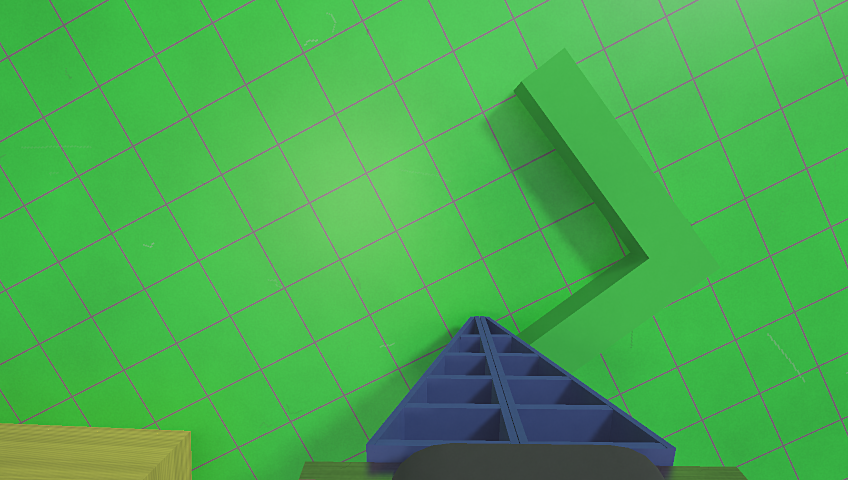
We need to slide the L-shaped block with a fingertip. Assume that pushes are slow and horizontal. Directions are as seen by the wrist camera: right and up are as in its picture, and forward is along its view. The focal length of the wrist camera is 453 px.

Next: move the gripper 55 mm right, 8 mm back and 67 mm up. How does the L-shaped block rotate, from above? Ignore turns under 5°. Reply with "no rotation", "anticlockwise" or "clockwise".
clockwise
